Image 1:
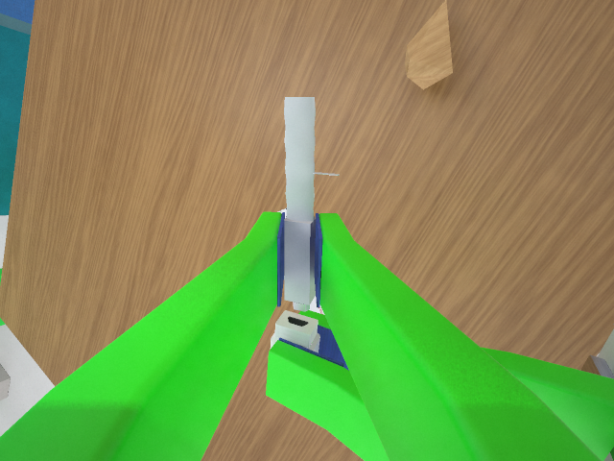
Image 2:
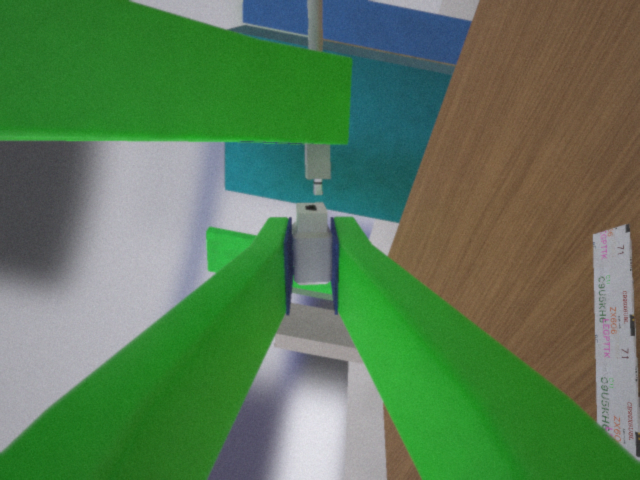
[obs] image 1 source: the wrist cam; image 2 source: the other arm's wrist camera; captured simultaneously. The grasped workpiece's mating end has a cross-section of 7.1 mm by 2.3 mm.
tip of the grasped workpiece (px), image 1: (300, 309)
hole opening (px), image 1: (297, 321)
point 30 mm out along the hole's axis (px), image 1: (302, 251)
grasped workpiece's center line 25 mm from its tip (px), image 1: (300, 249)
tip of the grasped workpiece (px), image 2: (317, 193)
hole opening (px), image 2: (310, 207)
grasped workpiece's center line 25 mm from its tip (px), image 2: (316, 111)
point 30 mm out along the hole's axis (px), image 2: (309, 108)
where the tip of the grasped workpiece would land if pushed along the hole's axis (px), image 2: (317, 207)
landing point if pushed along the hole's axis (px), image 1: (299, 318)

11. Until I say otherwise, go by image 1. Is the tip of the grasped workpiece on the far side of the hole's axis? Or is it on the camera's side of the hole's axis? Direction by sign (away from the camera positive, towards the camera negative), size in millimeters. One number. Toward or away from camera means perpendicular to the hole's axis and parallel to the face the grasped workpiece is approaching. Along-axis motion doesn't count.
2.1

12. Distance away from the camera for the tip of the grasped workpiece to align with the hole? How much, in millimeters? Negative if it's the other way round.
-2.1

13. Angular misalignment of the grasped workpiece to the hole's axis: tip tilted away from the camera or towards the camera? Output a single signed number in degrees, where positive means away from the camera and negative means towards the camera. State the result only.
-1

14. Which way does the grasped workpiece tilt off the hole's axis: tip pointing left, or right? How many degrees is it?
4 degrees right

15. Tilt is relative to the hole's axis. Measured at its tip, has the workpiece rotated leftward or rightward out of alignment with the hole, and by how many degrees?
Rightward, 4°
